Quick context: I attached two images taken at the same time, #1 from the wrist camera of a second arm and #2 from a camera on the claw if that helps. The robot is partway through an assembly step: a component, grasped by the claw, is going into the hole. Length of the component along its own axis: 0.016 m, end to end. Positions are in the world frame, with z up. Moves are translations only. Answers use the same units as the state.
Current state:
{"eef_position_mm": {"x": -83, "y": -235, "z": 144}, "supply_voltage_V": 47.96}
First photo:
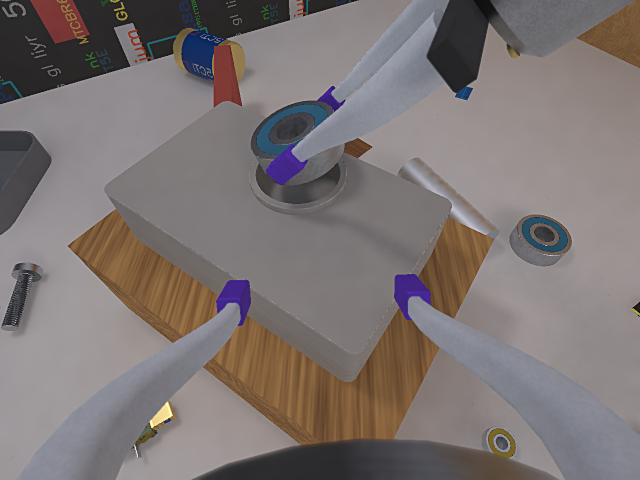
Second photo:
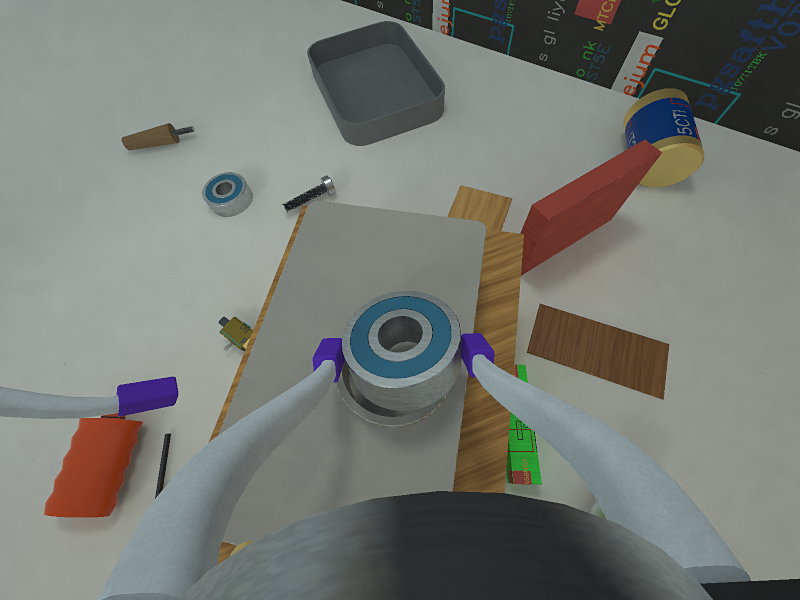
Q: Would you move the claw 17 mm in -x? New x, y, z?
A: {"x": -100, "y": -235, "z": 144}

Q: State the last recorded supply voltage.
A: 47.96 V

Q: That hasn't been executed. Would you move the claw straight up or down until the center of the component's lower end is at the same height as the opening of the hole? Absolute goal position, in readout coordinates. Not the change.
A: {"x": -83, "y": -235, "z": 136}
